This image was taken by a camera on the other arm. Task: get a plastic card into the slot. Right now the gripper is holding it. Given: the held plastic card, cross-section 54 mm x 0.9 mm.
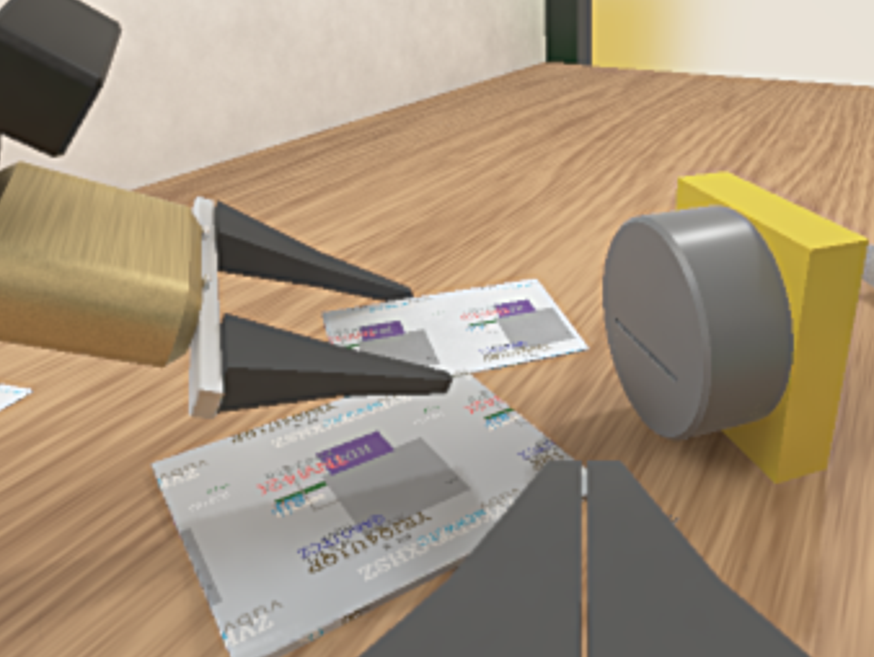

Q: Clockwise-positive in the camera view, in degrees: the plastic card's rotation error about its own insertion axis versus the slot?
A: 5.9°
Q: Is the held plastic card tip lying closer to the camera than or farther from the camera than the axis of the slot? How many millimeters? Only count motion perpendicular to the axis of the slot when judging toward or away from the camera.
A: Unclear from this view: somewhere between 12.0 mm closer and 1.0 mm closer. A closer look or another angle would help.
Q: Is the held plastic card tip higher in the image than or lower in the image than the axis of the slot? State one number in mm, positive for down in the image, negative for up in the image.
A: -20.0
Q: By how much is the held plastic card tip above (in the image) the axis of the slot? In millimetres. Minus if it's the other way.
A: 20.0
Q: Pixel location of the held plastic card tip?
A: (561, 312)
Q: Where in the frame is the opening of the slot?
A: (643, 347)
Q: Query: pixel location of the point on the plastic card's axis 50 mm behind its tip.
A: (434, 334)
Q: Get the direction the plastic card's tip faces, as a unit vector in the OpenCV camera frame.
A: [0.92, -0.16, 0.37]
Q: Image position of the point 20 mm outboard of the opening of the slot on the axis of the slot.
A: (598, 356)
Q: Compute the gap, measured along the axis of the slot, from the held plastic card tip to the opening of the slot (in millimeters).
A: 33.2 mm
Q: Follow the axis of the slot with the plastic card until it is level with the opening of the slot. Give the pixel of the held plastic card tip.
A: (637, 298)
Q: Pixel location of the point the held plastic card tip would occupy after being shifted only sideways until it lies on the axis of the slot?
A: (567, 362)
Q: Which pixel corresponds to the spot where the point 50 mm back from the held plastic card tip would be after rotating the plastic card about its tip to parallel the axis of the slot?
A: (433, 334)
